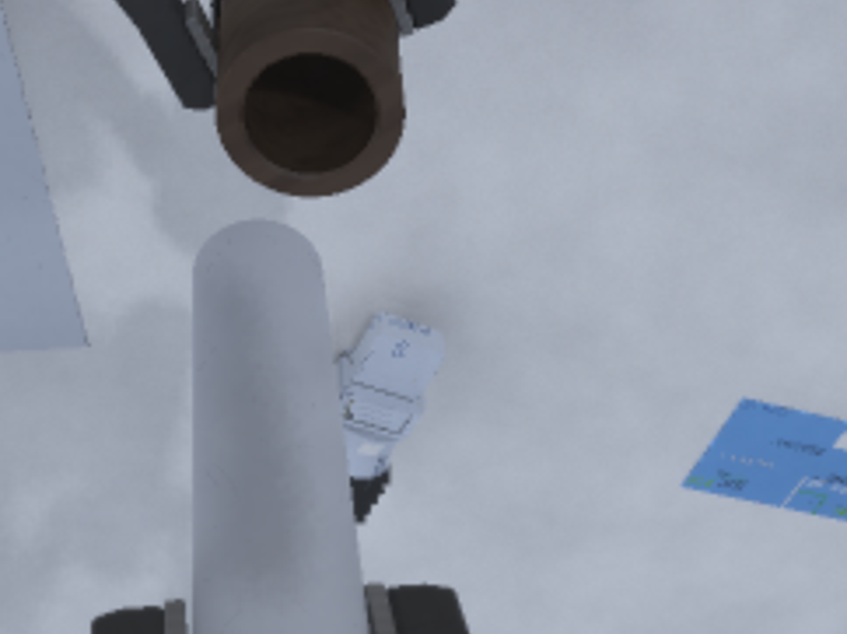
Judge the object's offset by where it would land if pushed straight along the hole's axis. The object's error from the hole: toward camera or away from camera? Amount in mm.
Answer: Away from camera, 6.1 mm.
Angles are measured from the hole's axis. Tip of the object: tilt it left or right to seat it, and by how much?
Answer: Right by 3°
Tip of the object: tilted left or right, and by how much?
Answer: Left by 3°
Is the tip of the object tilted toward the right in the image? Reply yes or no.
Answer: no
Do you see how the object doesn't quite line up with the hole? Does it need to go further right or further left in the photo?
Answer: It needs to go further right.
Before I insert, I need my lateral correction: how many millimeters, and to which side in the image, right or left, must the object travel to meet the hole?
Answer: 7.5 mm, right
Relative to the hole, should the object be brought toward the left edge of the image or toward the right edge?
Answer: It should be brought toward the right edge.
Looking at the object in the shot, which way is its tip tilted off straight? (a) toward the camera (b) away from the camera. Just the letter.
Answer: b
